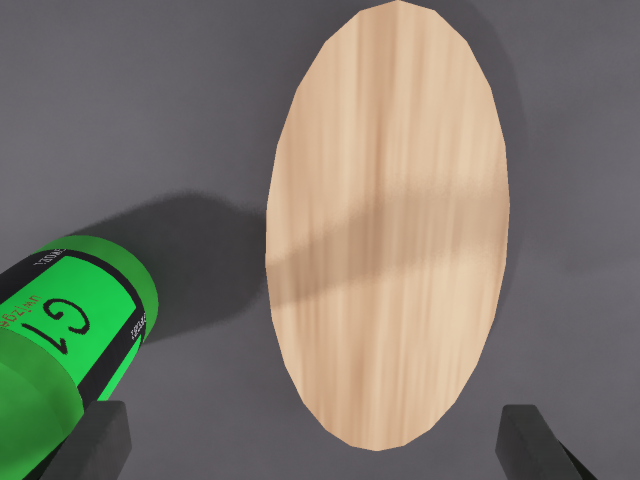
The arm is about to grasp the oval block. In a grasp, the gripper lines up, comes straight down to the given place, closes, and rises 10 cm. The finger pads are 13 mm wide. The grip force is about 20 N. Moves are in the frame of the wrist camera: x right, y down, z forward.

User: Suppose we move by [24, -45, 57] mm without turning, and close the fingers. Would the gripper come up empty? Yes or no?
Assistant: No
